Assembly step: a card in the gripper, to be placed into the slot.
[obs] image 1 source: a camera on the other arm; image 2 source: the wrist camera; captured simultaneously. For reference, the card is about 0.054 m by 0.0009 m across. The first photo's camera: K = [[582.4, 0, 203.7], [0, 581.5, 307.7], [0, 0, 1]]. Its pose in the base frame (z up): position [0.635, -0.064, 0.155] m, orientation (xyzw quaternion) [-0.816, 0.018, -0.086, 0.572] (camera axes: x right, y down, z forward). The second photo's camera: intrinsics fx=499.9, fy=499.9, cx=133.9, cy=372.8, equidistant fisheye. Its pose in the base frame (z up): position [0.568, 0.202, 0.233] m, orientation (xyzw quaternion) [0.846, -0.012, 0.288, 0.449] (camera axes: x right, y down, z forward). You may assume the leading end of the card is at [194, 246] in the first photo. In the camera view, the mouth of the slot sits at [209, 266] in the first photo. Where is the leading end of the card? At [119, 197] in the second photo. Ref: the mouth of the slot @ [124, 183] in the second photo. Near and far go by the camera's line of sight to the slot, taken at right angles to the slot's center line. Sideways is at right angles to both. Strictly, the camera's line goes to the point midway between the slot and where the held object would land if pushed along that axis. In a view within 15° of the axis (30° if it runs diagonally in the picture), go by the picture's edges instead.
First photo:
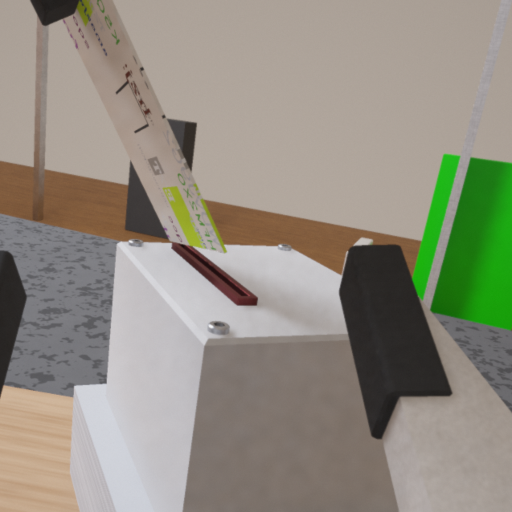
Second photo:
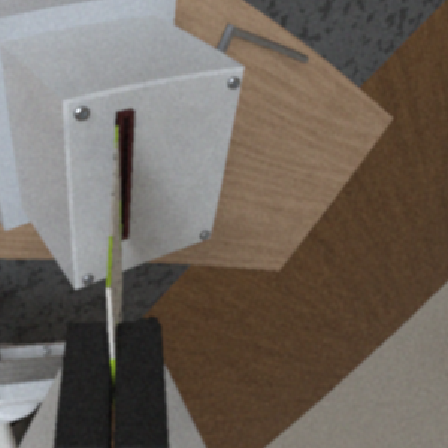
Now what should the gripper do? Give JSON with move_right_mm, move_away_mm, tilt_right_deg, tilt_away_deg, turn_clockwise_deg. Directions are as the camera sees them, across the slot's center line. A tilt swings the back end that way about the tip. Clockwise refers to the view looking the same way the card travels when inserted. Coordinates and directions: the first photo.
{"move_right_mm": 5.2, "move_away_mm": 2.4, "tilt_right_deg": 31, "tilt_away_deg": 0, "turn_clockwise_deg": 0}
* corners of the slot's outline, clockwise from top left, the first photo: [178, 243], [184, 243], [249, 295], [241, 295]
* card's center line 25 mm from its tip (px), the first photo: [159, 170]
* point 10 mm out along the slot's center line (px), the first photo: [213, 235]
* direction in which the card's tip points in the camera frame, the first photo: [0.42, 0.86, 0.30]
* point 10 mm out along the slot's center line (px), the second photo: [138, 198]
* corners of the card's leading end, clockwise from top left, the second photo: [115, 129], [118, 129], [122, 257], [120, 257]
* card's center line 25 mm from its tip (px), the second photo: [118, 235]
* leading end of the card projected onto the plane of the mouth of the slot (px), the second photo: [110, 187]
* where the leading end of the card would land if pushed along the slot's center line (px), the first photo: [192, 266]

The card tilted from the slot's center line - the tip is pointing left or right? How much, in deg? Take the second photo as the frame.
18 degrees right

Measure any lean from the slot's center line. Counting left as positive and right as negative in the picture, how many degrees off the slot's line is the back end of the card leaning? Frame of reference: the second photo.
18°

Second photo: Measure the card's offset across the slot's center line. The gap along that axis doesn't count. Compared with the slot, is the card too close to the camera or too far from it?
Too close

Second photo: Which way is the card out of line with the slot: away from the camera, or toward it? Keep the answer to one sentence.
It is out of line toward the camera.
